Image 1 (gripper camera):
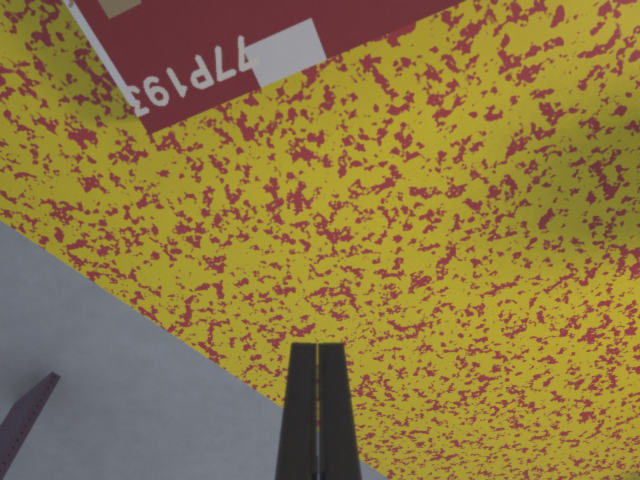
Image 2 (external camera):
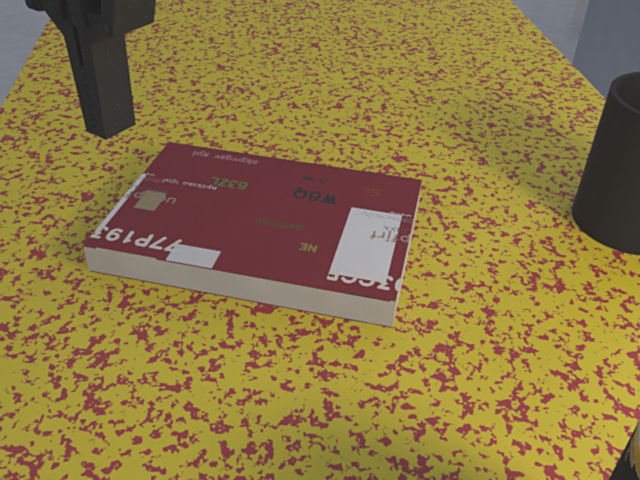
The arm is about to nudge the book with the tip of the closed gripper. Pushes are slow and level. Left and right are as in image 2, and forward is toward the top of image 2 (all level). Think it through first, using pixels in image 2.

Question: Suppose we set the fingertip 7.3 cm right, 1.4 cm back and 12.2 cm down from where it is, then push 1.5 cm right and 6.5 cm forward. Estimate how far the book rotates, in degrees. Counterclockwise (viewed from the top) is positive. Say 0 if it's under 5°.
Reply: Center of mass: (265, 222)
Path: (276, 344) to (307, 266)
Looking along the push, its line passes 3.8 cm right of the center of mass.
Pushing on the right turns it counterclockwise.
Answer: 12
